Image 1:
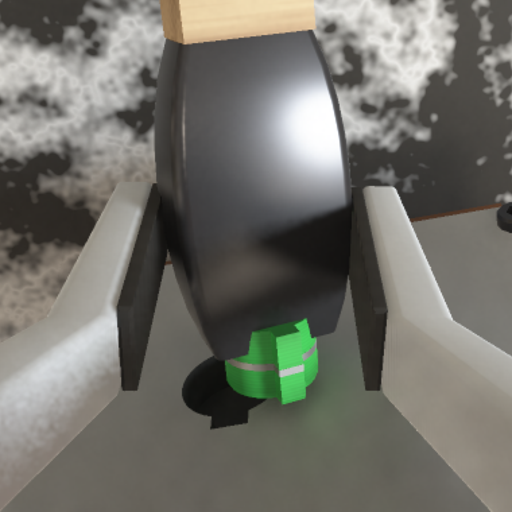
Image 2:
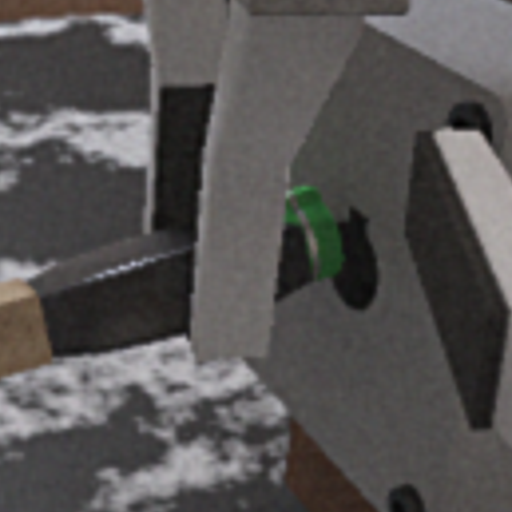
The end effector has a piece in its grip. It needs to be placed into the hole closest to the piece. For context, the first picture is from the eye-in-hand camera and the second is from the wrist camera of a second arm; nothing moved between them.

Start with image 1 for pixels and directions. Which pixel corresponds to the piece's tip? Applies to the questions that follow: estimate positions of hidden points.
(273, 375)
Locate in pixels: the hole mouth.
(232, 380)
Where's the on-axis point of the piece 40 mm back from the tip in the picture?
(241, 55)
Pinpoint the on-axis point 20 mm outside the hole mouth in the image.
(195, 247)
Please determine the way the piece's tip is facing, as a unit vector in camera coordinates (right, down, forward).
[0.07, 0.96, 0.27]
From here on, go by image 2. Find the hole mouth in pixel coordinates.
(352, 265)
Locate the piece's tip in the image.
(325, 236)
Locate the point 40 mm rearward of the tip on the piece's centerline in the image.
(53, 313)
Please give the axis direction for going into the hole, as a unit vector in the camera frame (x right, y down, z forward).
[0.88, -0.09, 0.47]
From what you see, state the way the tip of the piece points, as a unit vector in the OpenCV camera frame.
[0.92, -0.23, 0.31]
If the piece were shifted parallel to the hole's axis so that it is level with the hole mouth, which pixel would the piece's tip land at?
(333, 235)
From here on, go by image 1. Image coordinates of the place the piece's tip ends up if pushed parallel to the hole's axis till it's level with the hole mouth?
(275, 383)
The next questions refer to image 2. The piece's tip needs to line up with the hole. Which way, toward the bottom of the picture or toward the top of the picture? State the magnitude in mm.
Down, 4.6 mm
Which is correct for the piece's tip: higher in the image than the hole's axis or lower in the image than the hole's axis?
Higher
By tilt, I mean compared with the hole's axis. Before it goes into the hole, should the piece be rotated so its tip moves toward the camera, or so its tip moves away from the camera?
It should be rotated so its tip moves away from the camera.
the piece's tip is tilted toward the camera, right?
yes
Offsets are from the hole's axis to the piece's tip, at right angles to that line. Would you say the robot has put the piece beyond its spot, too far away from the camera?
Yes
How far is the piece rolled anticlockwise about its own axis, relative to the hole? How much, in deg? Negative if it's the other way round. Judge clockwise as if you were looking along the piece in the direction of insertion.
21
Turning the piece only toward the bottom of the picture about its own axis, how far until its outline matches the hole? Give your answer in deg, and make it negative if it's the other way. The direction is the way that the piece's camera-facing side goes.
21
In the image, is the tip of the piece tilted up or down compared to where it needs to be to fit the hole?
up
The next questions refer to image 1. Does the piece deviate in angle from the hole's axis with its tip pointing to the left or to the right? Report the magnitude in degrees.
Left, 8 deg
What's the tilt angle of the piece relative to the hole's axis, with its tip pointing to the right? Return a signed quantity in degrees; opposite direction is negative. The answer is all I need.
-8
